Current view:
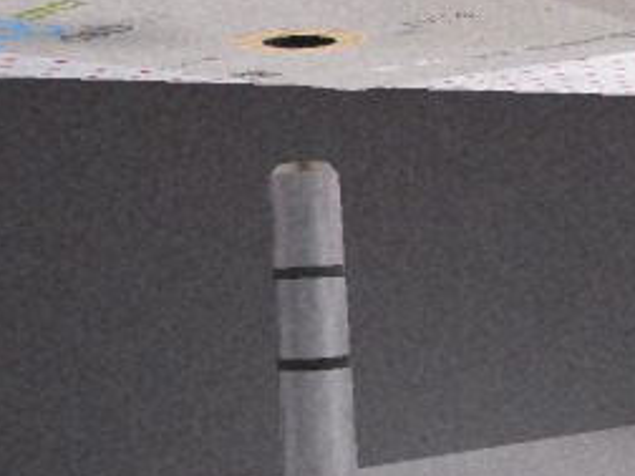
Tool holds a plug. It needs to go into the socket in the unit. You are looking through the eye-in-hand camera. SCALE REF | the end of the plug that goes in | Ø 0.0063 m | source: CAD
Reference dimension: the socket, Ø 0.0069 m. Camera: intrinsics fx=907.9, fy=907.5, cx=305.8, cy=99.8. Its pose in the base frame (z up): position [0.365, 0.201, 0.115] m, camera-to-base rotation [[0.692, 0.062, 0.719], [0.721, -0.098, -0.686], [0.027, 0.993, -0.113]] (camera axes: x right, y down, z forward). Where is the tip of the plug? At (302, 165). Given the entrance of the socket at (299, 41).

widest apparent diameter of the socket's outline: 75 px
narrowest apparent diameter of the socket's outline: 13 px
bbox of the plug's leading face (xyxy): [278, 161, 327, 168]
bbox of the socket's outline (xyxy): [261, 34, 336, 48]
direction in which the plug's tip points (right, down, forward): [-0.06, -0.98, 0.20]
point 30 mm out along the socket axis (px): (308, 380)
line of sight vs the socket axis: 80°
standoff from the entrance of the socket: 11 mm
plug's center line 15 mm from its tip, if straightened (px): (307, 336)
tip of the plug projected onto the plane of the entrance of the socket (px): (299, 41)
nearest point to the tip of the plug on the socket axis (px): (302, 165)
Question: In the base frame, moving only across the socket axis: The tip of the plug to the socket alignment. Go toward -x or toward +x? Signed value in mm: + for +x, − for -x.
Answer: 0
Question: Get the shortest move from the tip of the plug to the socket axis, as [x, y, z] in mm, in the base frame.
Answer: [0.0, 0.0, 0.0]
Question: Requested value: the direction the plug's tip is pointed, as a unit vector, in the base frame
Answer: [0.05, -0.08, -1.00]
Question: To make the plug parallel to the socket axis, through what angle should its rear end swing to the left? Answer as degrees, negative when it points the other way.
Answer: 2
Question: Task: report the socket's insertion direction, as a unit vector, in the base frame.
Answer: [0.00, 0.00, -1.00]
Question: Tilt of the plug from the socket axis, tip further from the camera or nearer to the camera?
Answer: further
